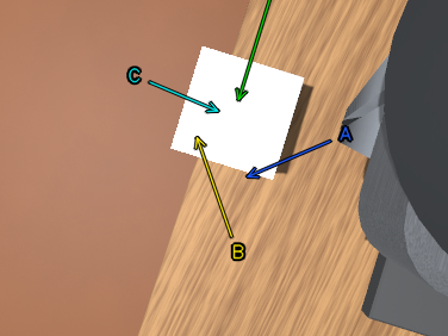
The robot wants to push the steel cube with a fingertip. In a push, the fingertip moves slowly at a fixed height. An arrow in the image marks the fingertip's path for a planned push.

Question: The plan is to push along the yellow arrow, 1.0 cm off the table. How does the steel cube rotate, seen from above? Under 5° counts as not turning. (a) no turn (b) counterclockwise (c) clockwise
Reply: c

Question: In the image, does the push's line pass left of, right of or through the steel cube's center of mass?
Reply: Left of it

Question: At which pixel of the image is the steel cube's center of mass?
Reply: (234, 116)

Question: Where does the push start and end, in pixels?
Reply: From (231, 236) to (197, 137)
